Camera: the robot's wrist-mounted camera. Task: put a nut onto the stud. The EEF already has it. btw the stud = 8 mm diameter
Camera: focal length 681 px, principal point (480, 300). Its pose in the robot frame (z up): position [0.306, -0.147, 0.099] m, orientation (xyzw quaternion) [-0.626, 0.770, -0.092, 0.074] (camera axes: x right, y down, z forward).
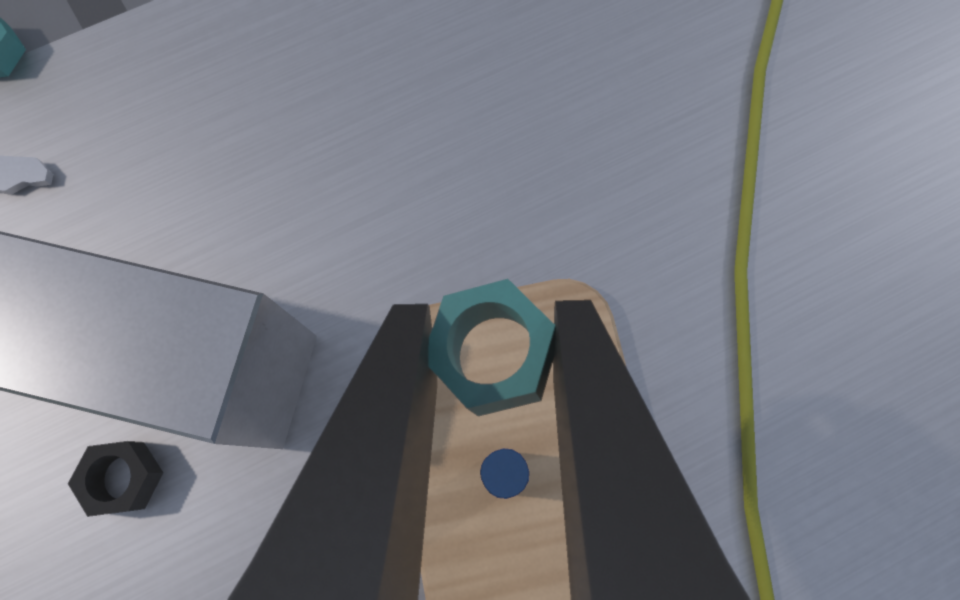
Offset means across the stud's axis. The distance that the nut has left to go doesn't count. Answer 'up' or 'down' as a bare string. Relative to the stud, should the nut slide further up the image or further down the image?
down
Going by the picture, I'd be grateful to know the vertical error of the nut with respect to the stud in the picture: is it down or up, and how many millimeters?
Up, 14 mm
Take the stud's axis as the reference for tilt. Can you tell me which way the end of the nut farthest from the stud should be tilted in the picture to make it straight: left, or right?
Right
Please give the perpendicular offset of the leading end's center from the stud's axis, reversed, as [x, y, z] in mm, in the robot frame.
[-13.8, 0.8, 0.0]
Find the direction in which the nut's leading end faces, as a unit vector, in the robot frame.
[-0.10, -0.17, -0.98]
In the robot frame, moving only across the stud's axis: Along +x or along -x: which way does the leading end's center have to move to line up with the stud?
-x
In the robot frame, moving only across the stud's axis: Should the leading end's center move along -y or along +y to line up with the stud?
+y
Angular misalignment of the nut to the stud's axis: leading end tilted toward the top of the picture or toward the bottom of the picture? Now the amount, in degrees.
3 deg down
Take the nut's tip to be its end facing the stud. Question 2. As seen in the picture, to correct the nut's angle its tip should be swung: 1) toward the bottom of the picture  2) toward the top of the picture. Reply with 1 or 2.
2
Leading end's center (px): (497, 355)
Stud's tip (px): (505, 473)
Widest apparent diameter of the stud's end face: 49 px
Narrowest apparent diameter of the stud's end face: 48 px
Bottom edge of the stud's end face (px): (505, 498)
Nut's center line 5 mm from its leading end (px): (490, 345)
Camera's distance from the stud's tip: 11.2 cm
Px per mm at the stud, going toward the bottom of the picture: 6.5
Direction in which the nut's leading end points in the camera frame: [0.18, 0.29, 0.94]
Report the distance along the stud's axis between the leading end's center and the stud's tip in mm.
Can't tell exactly when looking along the axis: about 31 to 43 mm. A side view would help.
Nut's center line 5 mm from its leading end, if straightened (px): (499, 348)
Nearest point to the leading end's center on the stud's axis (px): (516, 477)
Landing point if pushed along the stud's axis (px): (492, 387)
